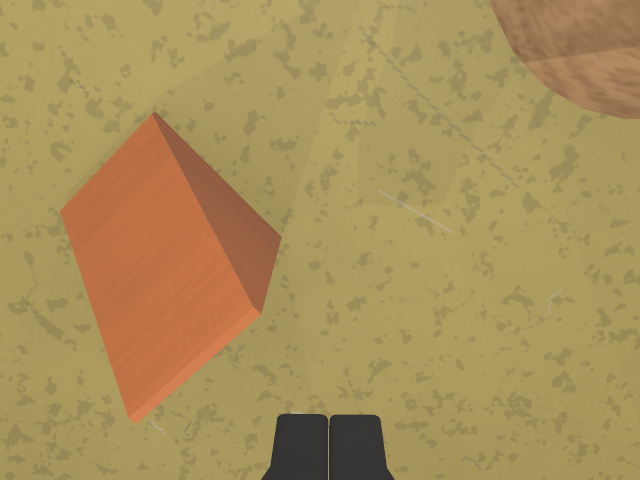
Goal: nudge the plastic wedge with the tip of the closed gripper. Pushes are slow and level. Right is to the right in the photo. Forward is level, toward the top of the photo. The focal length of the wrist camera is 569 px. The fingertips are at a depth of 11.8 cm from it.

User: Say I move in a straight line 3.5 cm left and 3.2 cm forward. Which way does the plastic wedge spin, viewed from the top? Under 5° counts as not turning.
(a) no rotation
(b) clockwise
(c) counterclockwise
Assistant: a

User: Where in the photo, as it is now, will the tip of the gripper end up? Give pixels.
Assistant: (148, 309)

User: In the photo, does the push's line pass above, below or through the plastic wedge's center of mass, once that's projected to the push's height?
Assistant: Through it

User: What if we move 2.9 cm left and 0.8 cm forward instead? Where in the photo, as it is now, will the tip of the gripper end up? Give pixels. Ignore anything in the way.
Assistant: (185, 413)

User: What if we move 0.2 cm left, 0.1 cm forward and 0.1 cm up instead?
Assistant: (320, 450)

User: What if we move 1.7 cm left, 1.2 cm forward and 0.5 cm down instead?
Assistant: (247, 386)

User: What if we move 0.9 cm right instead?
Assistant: (370, 450)
